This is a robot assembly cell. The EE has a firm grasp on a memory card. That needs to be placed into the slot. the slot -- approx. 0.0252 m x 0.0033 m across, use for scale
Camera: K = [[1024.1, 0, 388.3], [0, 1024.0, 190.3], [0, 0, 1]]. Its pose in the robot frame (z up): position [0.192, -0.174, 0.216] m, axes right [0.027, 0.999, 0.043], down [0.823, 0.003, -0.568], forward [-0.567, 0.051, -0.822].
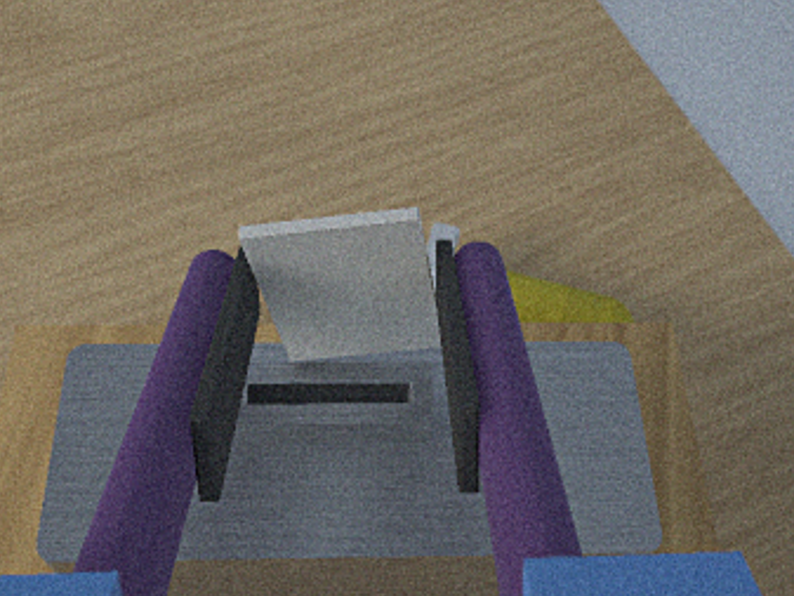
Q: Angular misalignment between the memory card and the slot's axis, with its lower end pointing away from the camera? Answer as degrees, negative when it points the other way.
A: -5
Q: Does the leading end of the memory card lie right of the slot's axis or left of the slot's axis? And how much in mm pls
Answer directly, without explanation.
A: 6 mm right
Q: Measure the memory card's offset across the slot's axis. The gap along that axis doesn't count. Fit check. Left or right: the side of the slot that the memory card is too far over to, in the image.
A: Right
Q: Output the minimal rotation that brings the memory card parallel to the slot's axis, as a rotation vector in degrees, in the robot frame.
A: [-11, 6, 0]
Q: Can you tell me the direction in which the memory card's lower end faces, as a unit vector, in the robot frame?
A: [0.10, 0.18, -0.98]
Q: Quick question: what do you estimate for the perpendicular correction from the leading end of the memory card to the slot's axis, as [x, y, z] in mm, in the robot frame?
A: [5.5, -5.8, 0.0]
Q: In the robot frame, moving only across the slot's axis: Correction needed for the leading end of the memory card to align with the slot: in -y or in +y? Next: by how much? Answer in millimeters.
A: 6 mm -y
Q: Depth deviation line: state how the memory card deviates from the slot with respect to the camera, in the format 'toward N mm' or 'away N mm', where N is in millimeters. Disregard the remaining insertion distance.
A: away 6 mm
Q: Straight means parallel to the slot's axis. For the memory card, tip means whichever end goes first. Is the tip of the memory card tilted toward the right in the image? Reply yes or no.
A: yes
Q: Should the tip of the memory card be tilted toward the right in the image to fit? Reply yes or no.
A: no
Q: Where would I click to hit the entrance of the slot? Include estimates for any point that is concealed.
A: (329, 392)
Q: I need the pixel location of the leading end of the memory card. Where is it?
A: (366, 348)
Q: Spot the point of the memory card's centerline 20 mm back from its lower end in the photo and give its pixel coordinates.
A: (344, 274)
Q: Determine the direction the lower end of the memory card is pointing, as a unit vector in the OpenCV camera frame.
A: [0.14, 0.64, 0.76]
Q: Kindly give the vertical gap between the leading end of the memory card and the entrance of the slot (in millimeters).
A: 4
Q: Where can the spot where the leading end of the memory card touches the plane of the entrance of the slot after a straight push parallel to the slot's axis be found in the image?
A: (366, 359)
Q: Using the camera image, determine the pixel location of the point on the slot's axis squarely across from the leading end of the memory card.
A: (329, 382)
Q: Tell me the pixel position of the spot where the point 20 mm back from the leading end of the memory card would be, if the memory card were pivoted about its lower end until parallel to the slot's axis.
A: (370, 285)
